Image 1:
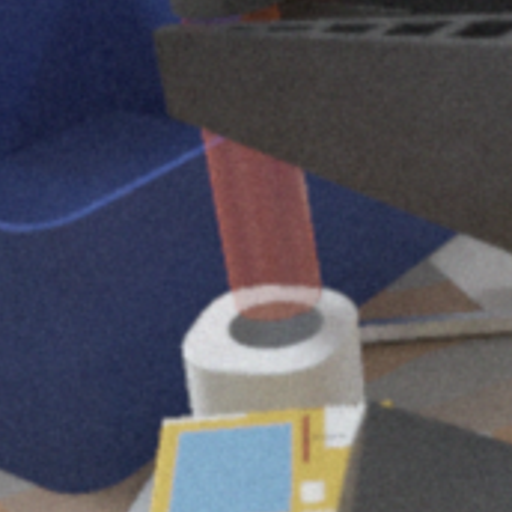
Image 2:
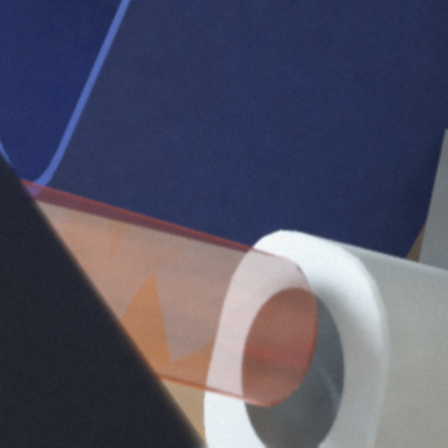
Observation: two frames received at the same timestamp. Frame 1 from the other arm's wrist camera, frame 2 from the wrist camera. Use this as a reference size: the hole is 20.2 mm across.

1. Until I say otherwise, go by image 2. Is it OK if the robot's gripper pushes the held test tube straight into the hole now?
Not yet. Swing the held test tube's tail end 2° down in the image and 3° toward the camera, pivoting on its tip. Move the held test tube 4.2 mm down in the image. Then guide it straight in.
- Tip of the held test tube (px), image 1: (278, 303)
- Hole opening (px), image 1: (275, 324)
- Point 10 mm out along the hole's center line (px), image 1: (270, 282)
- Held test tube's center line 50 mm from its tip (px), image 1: (240, 76)
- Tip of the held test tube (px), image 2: (277, 331)
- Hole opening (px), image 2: (289, 370)
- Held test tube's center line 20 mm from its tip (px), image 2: (132, 291)
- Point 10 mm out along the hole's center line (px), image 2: (220, 355)
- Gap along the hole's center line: 2.6 mm
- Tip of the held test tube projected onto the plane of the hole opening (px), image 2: (295, 335)
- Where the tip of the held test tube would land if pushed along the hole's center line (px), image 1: (280, 314)

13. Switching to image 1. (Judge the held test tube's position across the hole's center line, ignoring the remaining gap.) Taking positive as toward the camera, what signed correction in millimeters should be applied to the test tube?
+4.1 mm

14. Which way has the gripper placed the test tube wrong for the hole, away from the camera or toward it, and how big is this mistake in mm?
Away from the camera, 4.1 mm.
